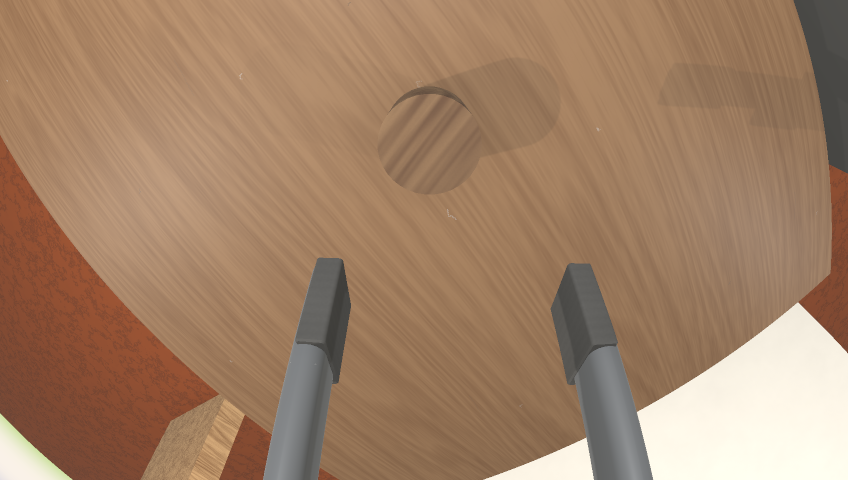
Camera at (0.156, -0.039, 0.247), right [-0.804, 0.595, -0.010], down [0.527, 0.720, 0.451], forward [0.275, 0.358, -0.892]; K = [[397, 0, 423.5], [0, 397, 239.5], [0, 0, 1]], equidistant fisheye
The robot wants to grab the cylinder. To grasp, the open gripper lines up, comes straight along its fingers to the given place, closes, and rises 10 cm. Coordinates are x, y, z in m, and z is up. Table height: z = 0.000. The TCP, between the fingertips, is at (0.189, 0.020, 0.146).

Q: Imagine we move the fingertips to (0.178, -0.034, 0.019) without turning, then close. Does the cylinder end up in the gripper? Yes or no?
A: No
